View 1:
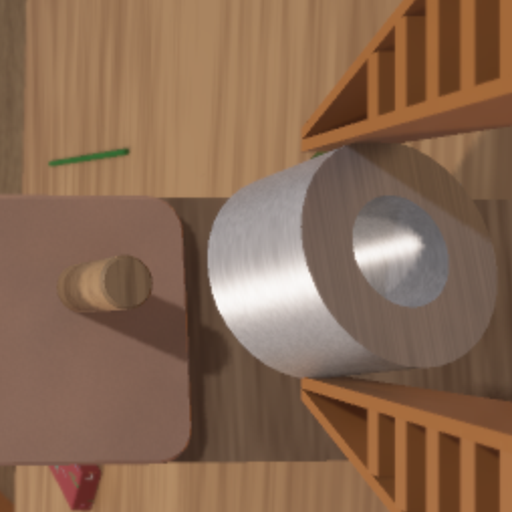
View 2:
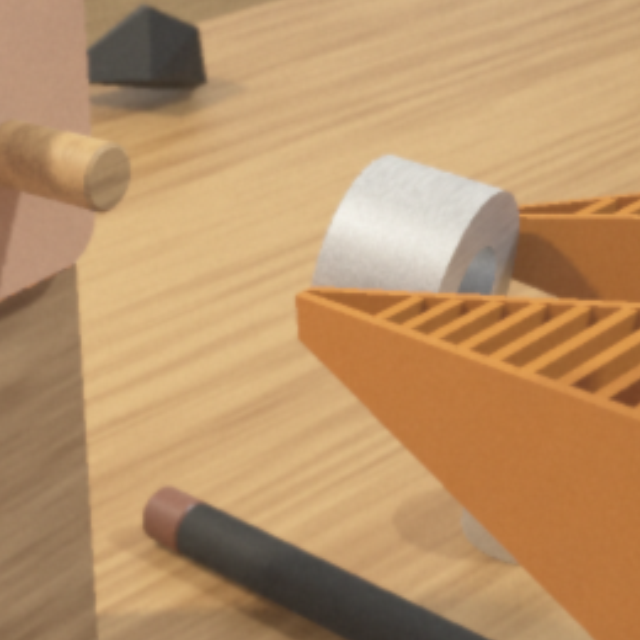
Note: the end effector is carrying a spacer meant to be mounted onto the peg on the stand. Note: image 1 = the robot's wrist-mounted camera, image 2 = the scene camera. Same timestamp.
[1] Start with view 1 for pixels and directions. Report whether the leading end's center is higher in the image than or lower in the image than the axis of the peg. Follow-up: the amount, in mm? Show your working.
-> Leading end at (295, 276), peg at (127, 282)
Gap along the axis ≈ 44.7 mm
Pushed straight on, it lands at (136, 292)
Its miss has a component of 11.4 px toward the bottom of the picture
Scale that way ≈ 5.25 px/mm
Offset = 11.4 / 5.25 = 2.2 mm
=> Lower, 2.2 mm
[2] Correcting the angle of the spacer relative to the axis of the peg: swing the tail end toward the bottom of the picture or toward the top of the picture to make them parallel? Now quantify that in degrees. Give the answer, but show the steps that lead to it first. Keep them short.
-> Leading end at (295, 276)
10 mm back along its center line: (358, 261)
If it were straight, that would be at (348, 270)
The difference has a component of 8.7 px toward the top of the picture
At about 7.81 px/mm, that's 8.7 / 7.81 = 1.1 mm
Its tail end leans asin(1.1 / 10) = 6° that way, so its leading end points toward the bottom of the picture
=> Down, 6°
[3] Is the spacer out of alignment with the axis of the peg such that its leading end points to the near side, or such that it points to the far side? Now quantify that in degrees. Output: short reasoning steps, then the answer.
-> If it were straight, the spacer would be seen about 36° from end-on
It's seen about 46° from end-on
Its tail end leans 46 - 36 = 10° to the far side, so its leading end points to the near side
=> Near side, 10°
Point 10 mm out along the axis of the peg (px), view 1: (155, 278)
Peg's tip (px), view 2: (110, 178)
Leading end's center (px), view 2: (358, 259)
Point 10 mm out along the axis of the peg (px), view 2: (162, 191)
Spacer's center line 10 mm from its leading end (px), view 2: (428, 283)
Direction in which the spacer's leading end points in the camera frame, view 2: [-0.82, -0.28, 0.50]
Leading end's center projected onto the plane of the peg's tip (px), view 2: (101, 192)
